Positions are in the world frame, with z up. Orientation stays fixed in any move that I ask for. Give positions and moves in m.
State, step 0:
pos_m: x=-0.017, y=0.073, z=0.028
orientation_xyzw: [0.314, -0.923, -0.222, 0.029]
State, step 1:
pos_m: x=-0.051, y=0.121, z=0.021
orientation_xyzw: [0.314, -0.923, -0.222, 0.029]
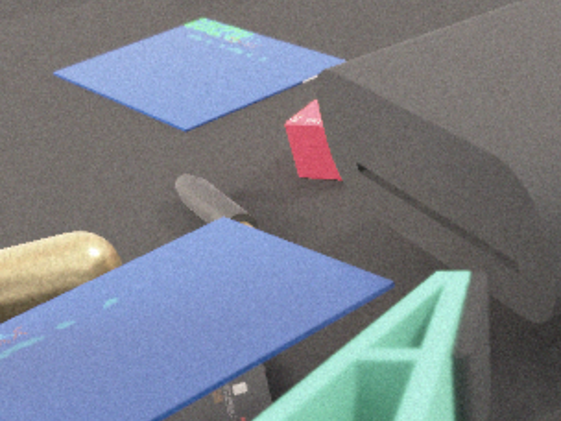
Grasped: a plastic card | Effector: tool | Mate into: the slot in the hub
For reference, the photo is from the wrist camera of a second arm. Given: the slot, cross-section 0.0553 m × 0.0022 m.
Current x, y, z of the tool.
x=-0.051, y=0.121, z=0.021
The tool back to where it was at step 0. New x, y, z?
x=-0.017, y=0.073, z=0.028
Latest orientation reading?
[0.314, -0.923, -0.222, 0.029]
